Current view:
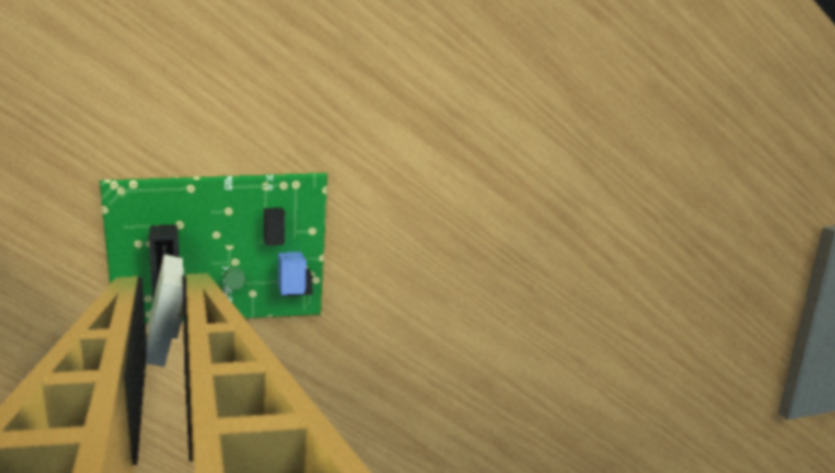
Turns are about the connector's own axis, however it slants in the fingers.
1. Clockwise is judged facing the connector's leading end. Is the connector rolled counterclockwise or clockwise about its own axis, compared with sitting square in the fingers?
Counterclockwise
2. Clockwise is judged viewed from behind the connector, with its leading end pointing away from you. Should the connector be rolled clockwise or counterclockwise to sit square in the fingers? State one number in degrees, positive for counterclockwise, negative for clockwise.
15.5
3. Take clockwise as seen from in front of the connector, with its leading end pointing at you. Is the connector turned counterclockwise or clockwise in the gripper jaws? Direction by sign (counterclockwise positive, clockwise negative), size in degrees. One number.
15.5
